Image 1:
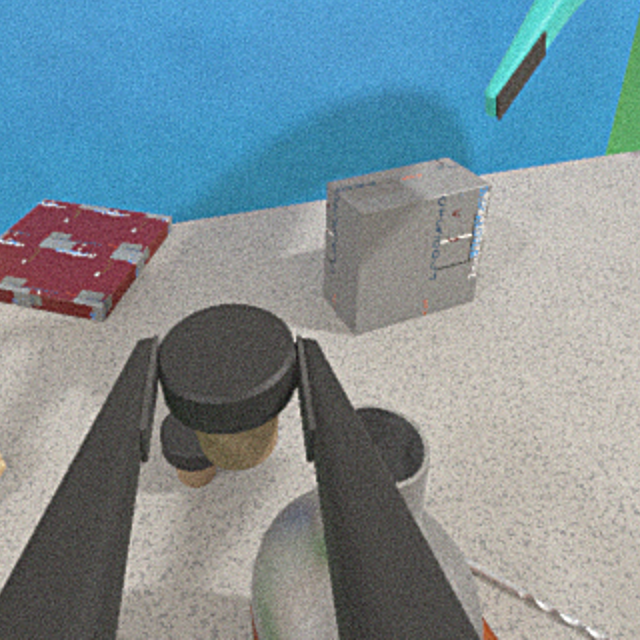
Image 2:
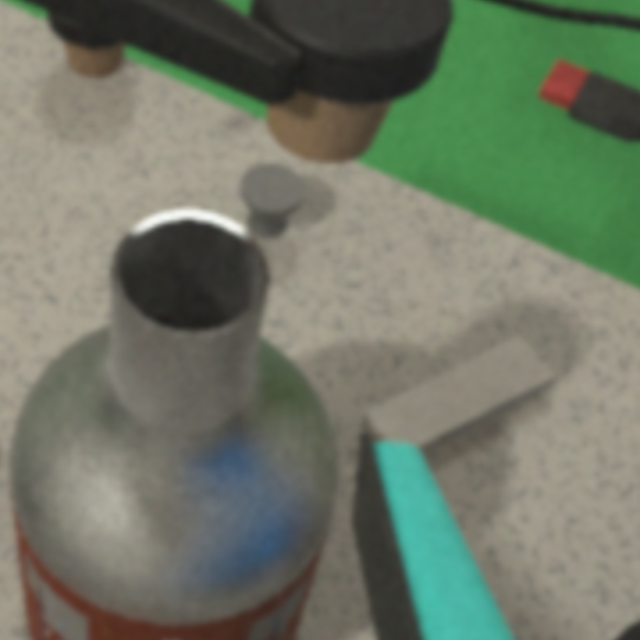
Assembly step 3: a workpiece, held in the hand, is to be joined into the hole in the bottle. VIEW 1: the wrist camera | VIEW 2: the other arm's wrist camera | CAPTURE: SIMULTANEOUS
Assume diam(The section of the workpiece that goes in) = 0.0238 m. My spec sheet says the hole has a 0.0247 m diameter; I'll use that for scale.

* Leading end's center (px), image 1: [239, 436]
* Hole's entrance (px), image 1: [376, 443]
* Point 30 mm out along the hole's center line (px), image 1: [384, 357]
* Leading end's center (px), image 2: [320, 125]
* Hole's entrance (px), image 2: [190, 272]
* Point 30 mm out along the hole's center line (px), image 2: [200, 155]
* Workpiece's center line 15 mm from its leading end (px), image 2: [336, 62]
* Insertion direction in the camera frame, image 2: [-0.03, 0.64, 0.77]
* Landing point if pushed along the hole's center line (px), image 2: [315, 154]
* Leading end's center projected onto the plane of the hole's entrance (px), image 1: [240, 457]
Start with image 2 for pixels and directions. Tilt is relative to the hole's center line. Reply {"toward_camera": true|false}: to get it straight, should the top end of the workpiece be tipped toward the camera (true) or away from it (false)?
{"toward_camera": true}
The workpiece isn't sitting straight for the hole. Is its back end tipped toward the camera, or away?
Away
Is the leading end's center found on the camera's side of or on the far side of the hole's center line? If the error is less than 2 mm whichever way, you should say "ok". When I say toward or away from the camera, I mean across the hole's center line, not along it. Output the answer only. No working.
Far side
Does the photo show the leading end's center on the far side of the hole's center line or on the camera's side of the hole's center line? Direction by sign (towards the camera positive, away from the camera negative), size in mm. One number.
-31.6
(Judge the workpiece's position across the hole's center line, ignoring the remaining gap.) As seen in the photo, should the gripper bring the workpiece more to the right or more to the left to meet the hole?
It should bring it more to the left.
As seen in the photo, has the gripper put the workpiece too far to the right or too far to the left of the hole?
It has put it too far to the right.
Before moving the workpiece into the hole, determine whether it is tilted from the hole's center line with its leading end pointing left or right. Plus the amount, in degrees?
3° left
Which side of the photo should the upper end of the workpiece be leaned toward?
The left.
